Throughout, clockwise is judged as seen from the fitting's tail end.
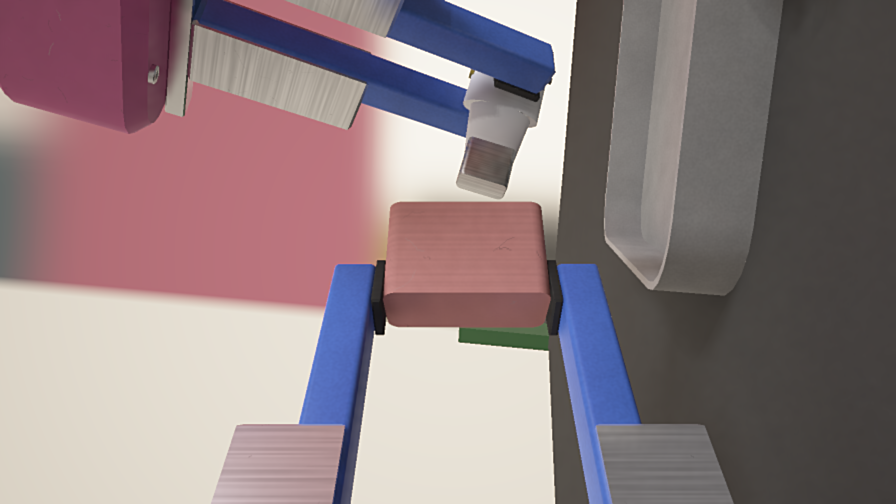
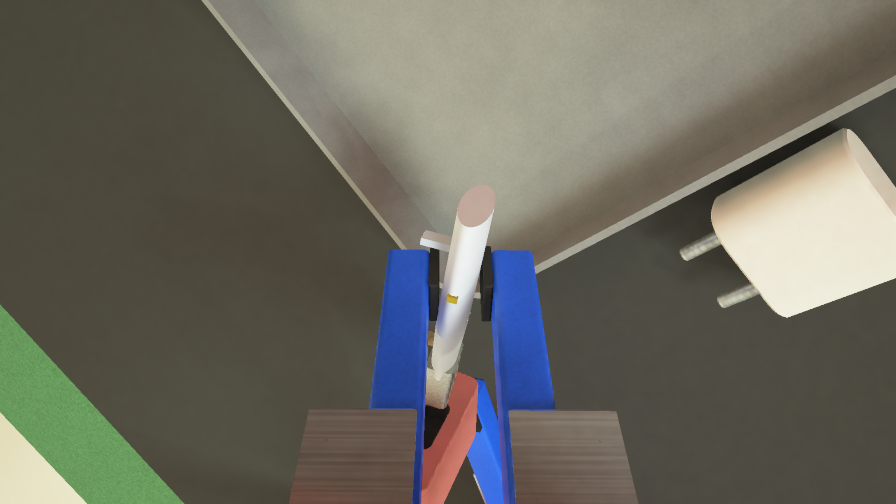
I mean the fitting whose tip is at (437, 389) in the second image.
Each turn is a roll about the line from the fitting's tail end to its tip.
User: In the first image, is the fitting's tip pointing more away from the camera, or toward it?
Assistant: toward

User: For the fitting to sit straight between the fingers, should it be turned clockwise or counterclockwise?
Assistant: counterclockwise

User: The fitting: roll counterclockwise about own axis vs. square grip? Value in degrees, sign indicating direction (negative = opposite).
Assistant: -13

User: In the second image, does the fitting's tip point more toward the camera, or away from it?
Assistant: away
